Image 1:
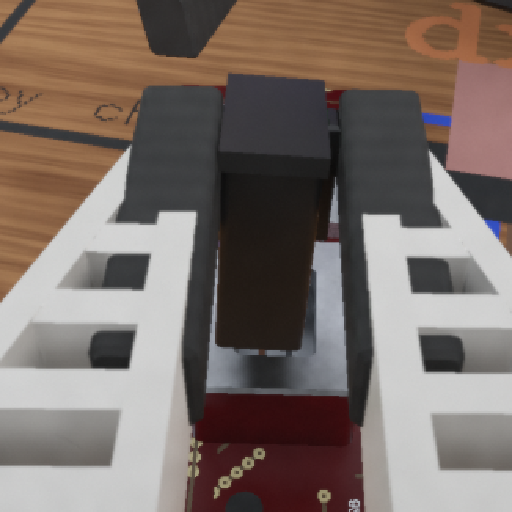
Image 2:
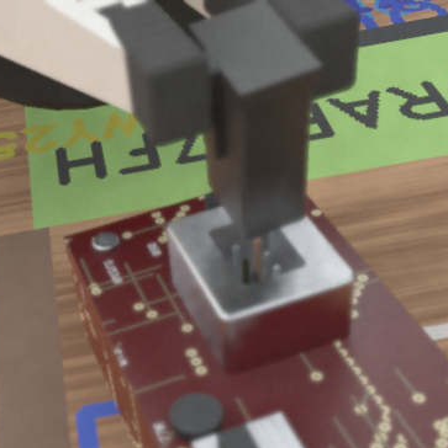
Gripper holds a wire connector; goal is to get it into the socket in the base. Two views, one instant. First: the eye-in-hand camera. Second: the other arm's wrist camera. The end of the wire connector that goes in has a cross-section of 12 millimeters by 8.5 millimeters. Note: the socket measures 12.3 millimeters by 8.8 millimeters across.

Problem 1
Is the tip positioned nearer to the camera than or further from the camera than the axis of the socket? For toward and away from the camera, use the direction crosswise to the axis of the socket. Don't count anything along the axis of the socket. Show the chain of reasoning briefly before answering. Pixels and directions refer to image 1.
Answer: Image 1: tip at [259, 309], socket at [276, 309]
Image 2: tip at [255, 200], socket at [255, 247]
Let g be the gap along the axis, d the offset away from image 1's camera, and s the offset to the right in image 1
s ≈ -1.8 mm
In image 1 it looks 0.0 mm out along the axis: 0.62 g + 0.78 d + 0.01 s = 0.0
In image 2 it looks 6.0 mm out along the axis: 0.78 g - 0.57 d - 0.27 s = 6.0
Solving: g = 4.5 mm, d = -3.5 mm
So: nearer

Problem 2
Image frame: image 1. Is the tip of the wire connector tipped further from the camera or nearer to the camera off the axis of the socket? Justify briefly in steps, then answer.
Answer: If it were straight, the wire connector would be seen about 39° from end-on
It's seen about 47° from end-on
Its rear end leans 47 - 39 = 8° further from the camera, so its tip points nearer to the camera
So: nearer

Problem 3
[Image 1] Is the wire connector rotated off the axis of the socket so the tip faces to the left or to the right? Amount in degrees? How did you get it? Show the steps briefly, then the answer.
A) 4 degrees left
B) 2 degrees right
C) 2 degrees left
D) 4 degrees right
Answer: Tip at [259, 309]
20 mm back along its center line: [273, 142]
If it were straight, that would be at [258, 162]
The difference has a component of 14.9 px to the right
At about 11.48 px/mm, that's 14.9 / 11.48 = 1.3 mm
Its rear end leans asin(1.3 / 20) = 4° that way, so its tip points to the left
So: A

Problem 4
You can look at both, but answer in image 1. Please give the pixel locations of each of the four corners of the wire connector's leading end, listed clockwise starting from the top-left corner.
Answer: [221, 268], [300, 273], [301, 353], [214, 349]

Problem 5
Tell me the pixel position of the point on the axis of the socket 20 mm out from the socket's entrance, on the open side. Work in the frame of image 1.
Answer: [278, 173]

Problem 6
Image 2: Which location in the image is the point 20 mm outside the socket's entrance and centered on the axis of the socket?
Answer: [252, 107]

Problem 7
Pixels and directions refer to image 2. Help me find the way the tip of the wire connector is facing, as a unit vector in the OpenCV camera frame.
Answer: [0.14, 0.57, 0.81]

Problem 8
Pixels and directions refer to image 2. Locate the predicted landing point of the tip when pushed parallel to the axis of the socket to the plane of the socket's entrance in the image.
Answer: [256, 228]

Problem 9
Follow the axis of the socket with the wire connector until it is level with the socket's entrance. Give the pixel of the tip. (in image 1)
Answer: [259, 335]
